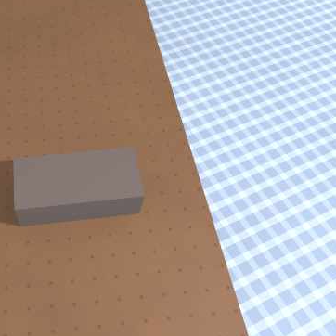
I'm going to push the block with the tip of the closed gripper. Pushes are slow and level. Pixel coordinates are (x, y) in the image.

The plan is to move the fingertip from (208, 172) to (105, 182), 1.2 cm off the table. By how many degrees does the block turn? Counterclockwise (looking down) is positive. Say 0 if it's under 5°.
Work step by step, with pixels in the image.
In the image, it goes mostly left.
The center of mass is at (77, 186).
The push's line passes through the center of mass.
Pushing left, through the center of mass, slides it with almost no turn.
Answer: 0
